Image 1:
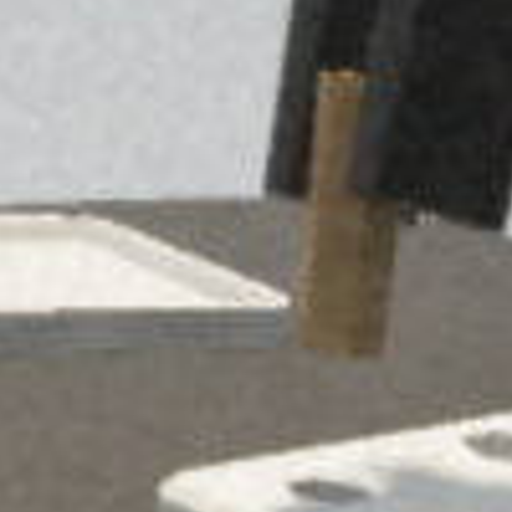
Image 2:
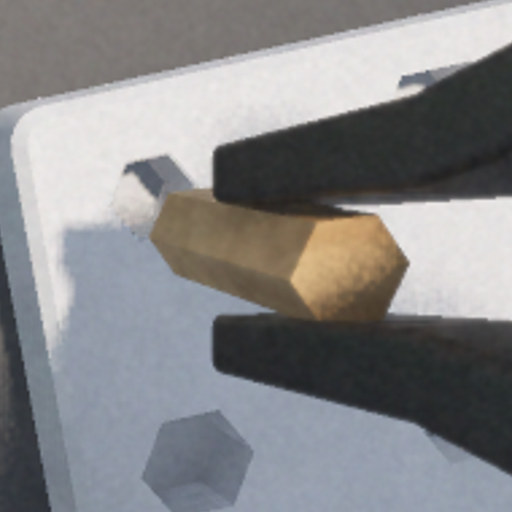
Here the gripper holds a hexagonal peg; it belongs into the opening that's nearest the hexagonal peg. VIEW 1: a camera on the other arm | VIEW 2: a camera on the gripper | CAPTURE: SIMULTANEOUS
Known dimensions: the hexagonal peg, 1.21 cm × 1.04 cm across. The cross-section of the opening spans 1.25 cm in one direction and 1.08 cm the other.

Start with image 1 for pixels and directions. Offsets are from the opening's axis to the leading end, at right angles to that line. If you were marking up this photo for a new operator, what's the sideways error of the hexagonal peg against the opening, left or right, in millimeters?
Left, 1 mm

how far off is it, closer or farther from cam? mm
closer, 4 mm
